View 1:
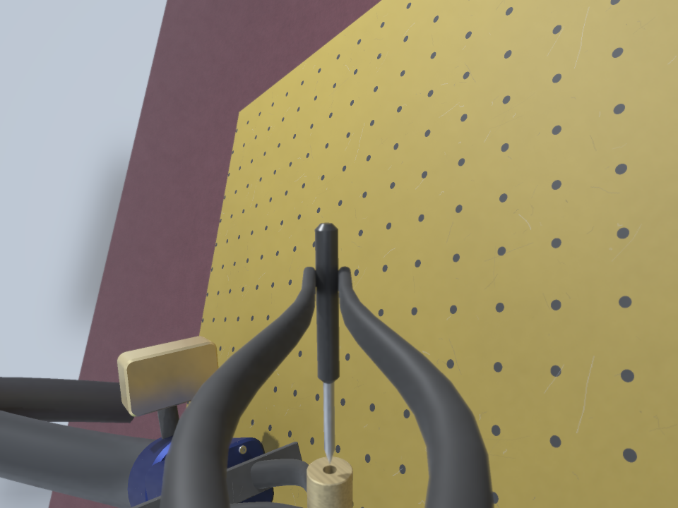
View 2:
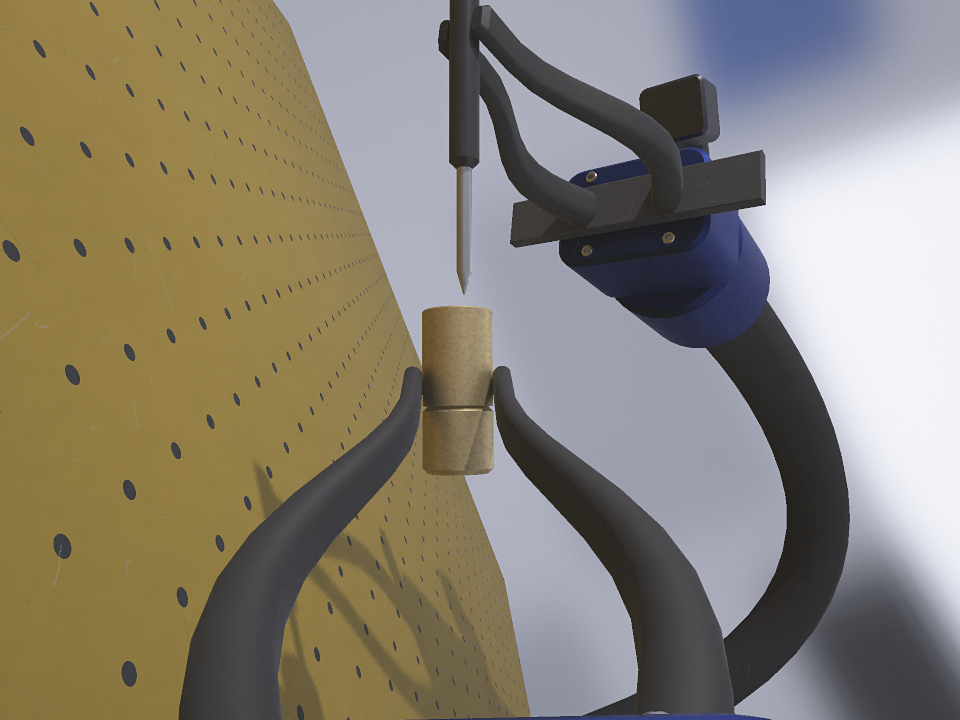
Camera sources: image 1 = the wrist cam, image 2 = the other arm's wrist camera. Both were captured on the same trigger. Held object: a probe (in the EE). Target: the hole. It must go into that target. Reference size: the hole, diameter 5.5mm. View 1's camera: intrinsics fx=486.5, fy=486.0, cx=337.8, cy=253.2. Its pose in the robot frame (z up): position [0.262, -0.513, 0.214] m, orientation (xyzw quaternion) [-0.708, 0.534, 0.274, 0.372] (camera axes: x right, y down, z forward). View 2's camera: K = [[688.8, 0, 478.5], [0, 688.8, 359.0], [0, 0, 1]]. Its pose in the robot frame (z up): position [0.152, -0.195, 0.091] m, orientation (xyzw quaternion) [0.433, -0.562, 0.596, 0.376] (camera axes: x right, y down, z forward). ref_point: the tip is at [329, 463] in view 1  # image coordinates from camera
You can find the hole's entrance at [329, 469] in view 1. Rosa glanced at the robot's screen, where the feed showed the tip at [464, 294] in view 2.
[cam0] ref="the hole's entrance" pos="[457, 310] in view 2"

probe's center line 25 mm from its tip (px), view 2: [464, 200]
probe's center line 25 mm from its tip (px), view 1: [329, 402]
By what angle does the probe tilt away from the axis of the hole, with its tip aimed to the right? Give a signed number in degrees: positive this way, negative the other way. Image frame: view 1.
+0.6
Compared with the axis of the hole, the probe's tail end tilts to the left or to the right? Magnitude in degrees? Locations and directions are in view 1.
0.6 deg left
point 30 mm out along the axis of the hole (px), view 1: [329, 397]
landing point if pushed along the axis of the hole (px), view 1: [329, 474]
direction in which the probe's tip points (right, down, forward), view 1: [0.01, 0.98, 0.18]
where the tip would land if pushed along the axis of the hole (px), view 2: [464, 312]
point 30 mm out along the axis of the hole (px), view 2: [456, 196]
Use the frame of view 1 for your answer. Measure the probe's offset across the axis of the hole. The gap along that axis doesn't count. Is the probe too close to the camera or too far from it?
Too close
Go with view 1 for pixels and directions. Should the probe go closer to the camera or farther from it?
Farther
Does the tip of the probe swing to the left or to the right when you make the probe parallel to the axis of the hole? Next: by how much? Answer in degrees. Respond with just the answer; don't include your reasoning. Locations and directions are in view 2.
0.5 deg right
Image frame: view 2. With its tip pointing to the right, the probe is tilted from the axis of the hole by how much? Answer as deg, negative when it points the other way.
-0.5
